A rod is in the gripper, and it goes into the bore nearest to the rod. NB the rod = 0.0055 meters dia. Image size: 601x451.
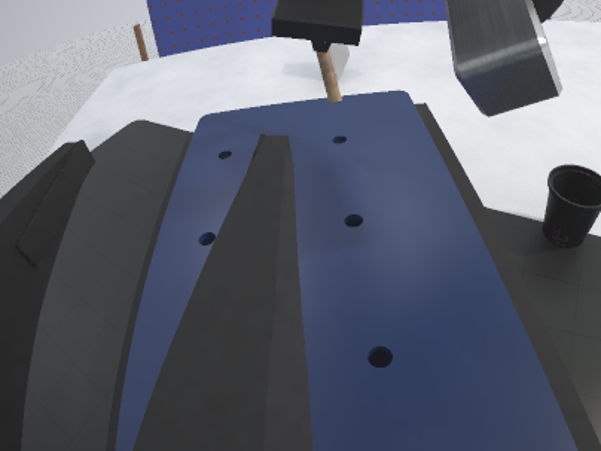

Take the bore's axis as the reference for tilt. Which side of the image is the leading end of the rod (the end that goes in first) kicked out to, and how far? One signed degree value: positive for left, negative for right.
-9°
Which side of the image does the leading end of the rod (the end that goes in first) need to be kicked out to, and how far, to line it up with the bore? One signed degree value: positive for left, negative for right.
9°
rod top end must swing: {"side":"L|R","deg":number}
{"side":"R","deg":9}
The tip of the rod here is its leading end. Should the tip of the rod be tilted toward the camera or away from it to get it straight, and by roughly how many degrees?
Away from the camera, 28°
